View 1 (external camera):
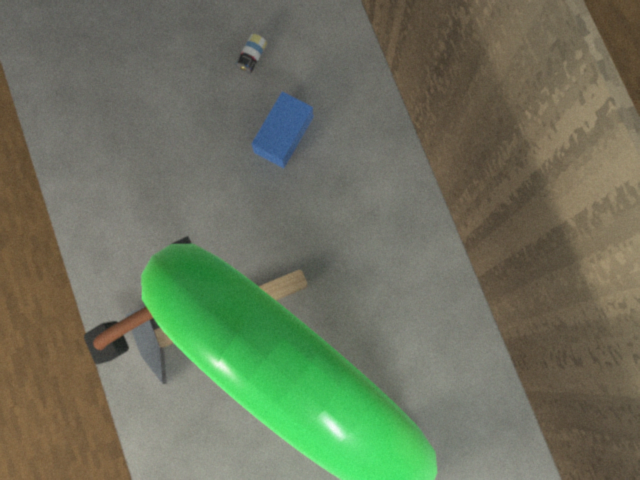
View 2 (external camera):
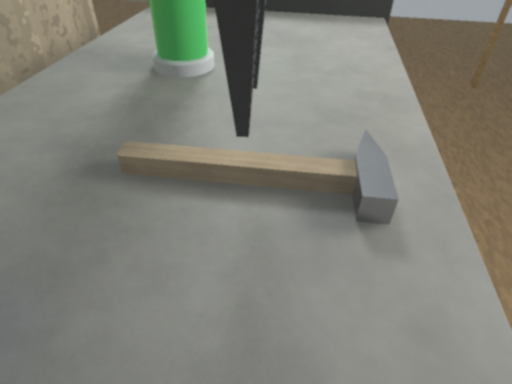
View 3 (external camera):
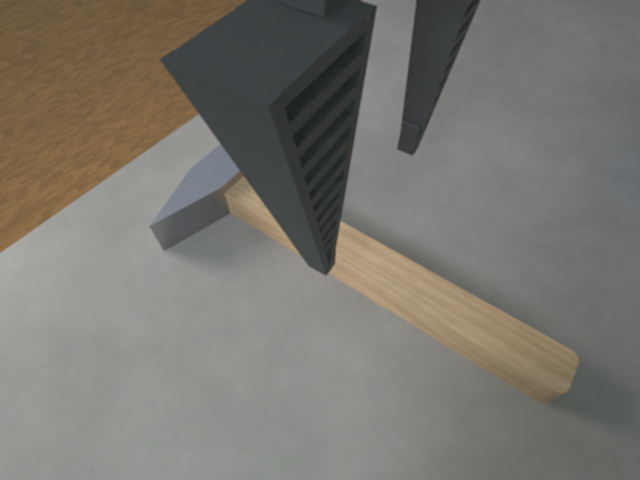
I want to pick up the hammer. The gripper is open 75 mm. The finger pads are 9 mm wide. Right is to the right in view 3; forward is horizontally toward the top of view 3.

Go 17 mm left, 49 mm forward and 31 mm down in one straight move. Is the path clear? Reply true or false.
true
